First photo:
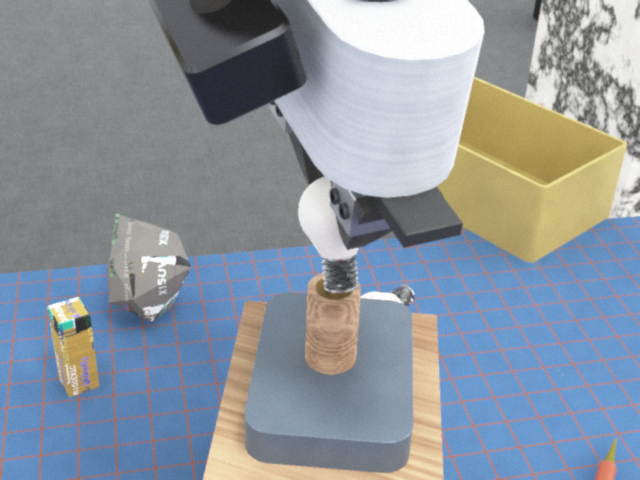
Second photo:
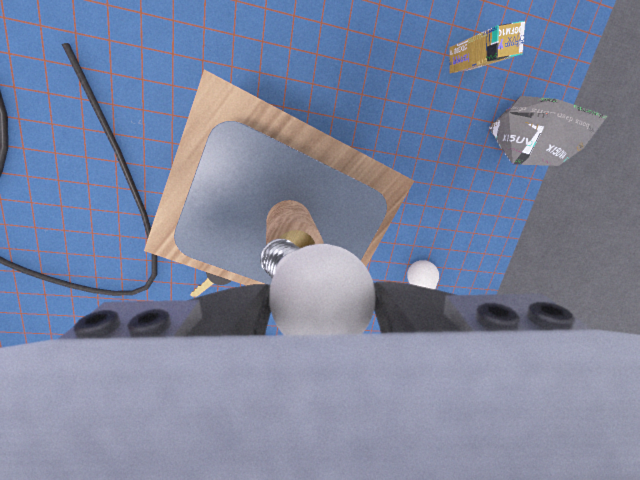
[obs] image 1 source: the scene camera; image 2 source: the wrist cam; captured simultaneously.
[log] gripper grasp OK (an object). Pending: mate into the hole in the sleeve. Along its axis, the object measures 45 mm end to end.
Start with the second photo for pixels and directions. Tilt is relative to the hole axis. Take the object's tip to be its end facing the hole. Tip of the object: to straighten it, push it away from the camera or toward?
Away
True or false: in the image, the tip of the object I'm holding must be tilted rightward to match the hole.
True
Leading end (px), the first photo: (341, 288)
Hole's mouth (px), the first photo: (334, 287)
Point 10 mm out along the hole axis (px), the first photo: (335, 267)
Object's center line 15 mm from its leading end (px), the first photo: (338, 251)
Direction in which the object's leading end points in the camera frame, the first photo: [0.09, 0.96, 0.25]
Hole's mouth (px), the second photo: (295, 250)
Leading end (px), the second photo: (278, 256)
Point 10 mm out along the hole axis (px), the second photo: (297, 260)
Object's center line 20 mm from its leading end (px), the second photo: (303, 279)
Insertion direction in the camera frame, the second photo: [-0.15, -0.35, 0.92]
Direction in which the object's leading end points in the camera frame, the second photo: [-0.49, -0.32, 0.81]
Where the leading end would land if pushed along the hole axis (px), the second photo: (277, 251)
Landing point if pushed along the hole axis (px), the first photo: (340, 297)
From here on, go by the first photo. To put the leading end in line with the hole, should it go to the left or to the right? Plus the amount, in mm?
2.8 mm left
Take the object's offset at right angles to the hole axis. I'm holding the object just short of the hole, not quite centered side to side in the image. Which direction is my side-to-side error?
Rightward.
